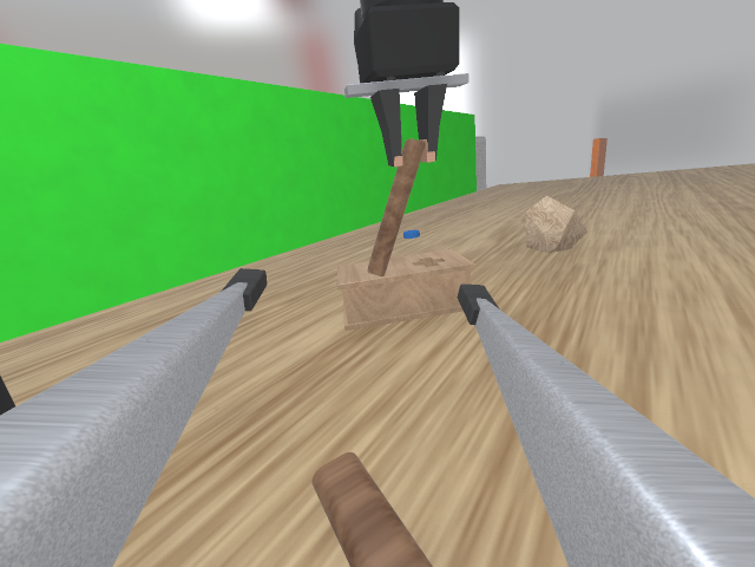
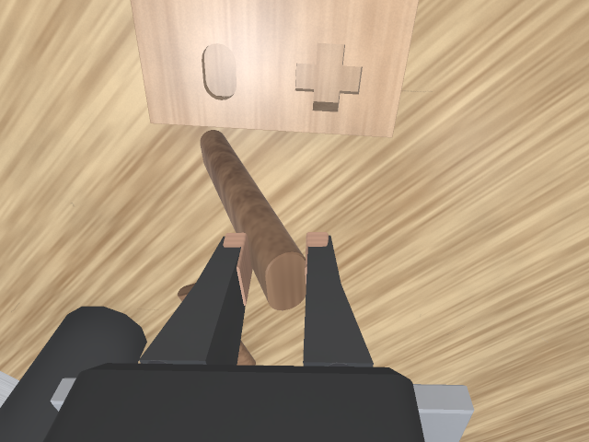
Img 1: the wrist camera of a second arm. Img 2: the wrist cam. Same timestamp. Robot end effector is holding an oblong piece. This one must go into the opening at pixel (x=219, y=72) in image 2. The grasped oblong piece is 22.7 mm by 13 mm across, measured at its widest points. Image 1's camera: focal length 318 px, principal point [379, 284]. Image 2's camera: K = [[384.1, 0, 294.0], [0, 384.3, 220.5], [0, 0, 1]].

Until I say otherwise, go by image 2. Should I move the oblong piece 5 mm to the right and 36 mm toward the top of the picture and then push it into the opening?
Not yet. Swing the oblong piece's tail end 24° to the left, pivoting on its tip. Twist it 5° clockwise, as seen from its tail end. Then make that move, and push it straight in.
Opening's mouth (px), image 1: [375, 270]
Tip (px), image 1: [375, 272]
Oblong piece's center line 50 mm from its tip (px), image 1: [393, 214]
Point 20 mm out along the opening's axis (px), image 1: [373, 249]
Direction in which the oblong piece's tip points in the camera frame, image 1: [-0.29, 0.92, 0.26]
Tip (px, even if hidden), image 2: [214, 151]
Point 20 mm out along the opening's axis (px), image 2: [209, 83]
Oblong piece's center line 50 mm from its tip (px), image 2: [239, 196]
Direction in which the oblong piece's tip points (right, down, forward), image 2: [-0.37, -0.51, 0.78]
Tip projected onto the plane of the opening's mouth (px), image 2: [218, 144]
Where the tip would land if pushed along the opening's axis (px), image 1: [377, 282]
